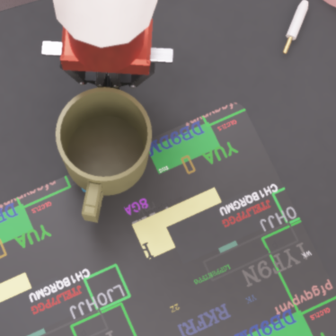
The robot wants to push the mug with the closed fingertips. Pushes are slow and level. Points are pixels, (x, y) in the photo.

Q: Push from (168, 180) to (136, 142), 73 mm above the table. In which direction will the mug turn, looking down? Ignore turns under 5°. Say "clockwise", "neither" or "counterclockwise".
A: counterclockwise
